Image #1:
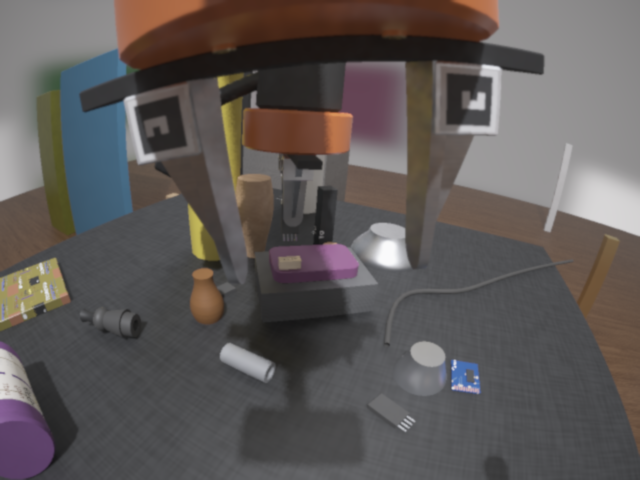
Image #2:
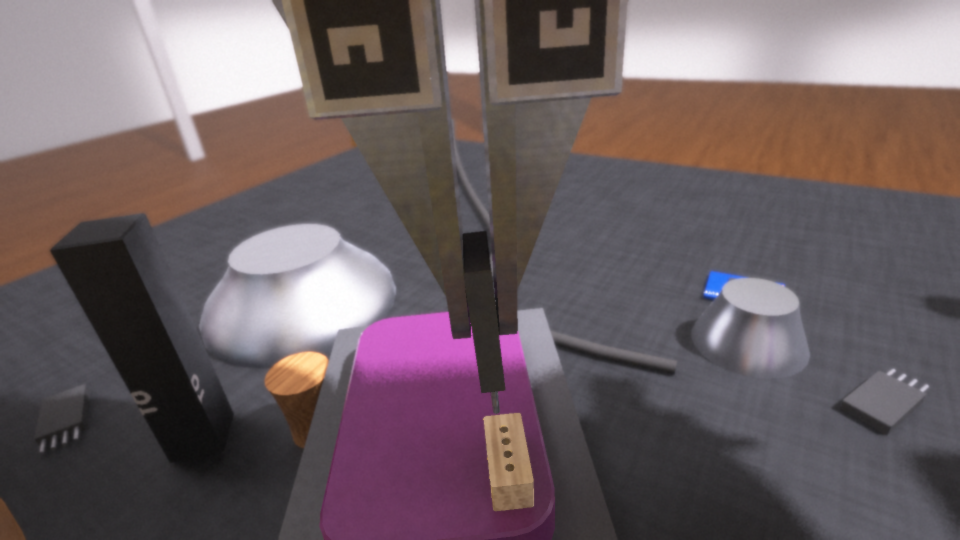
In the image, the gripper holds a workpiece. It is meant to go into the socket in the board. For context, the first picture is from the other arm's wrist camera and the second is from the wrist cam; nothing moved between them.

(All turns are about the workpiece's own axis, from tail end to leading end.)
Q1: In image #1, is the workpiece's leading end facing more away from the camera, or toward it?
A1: away
